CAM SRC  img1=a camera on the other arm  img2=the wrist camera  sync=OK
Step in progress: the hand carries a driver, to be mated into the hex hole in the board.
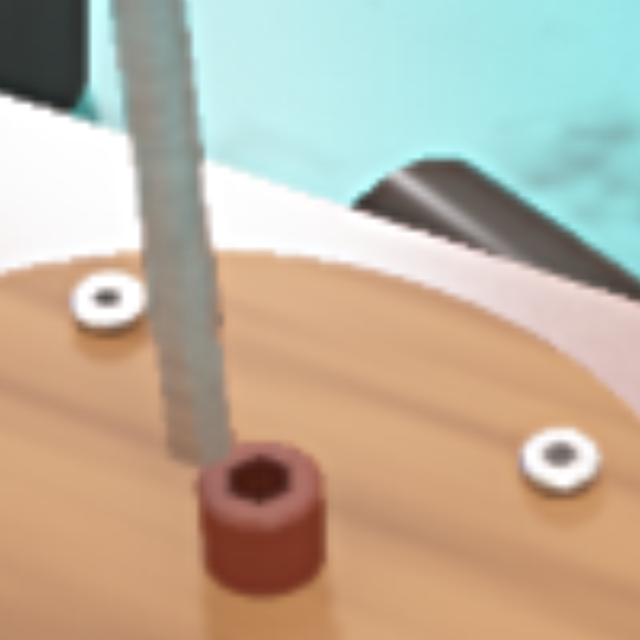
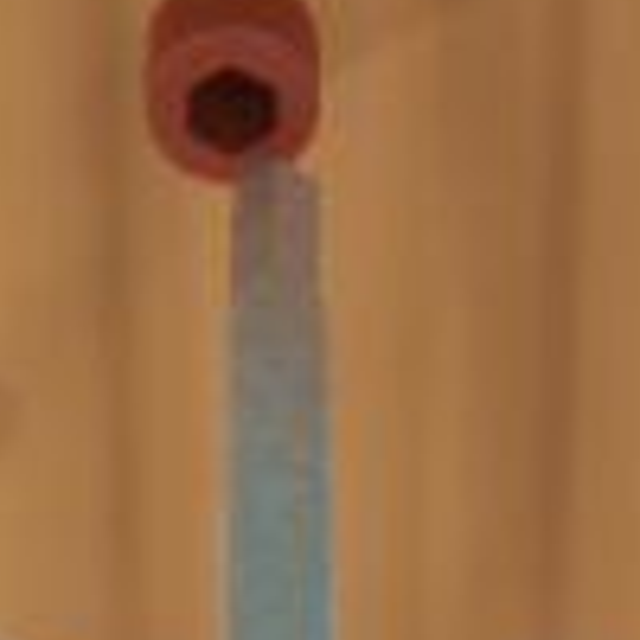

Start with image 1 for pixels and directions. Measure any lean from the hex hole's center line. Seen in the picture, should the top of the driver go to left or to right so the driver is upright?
right
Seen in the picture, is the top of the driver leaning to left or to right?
left
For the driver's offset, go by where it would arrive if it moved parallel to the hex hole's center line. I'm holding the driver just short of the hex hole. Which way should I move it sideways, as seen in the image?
Right.
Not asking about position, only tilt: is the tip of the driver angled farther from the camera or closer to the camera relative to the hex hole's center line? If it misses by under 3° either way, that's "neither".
neither
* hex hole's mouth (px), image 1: x=259, y=479
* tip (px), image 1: x=201, y=448
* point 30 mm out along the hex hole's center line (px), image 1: x=233, y=97
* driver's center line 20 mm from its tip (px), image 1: x=170, y=193
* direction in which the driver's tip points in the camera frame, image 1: [0.10, 0.82, 0.56]
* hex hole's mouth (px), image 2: x=231, y=110
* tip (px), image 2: x=275, y=199
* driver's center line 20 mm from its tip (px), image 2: x=277, y=448
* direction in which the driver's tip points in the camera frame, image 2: [0.01, -0.62, 0.78]
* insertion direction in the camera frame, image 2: [0.01, -0.59, 0.81]
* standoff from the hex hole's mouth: 3.0 mm
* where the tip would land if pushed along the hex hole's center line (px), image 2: x=275, y=167
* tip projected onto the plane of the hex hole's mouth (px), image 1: x=204, y=484
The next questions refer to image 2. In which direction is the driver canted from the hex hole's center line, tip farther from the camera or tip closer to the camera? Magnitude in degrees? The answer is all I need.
2° closer
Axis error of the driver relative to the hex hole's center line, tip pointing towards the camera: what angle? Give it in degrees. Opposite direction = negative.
2
